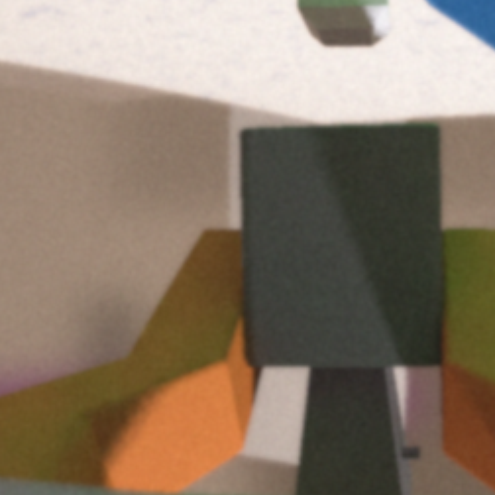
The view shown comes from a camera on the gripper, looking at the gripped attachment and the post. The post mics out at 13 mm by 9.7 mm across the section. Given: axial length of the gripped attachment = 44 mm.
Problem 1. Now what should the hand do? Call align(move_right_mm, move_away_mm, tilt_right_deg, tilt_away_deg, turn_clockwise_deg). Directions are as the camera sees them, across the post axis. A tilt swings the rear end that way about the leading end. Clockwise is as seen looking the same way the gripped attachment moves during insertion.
align(-0.4, 0.4, -1, -2, 1)
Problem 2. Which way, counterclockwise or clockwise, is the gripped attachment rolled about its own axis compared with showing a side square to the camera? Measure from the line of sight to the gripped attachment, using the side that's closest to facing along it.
Counterclockwise
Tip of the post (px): (346, 38)
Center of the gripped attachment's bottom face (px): (348, 133)
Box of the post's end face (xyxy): [316, 28, 372, 47]
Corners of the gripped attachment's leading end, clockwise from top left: (235, 127), (441, 122), (436, 139), (278, 143)
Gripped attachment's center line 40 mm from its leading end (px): (356, 475)
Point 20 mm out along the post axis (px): (344, 211)
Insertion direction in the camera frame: [0.00, -0.99, -0.10]
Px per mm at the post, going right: 8.8
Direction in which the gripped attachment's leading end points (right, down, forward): [-0.01, -0.99, -0.13]
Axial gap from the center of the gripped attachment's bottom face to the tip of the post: 11.2 mm
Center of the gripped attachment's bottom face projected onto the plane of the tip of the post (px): (349, 37)
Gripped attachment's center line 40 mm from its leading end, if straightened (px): (350, 478)
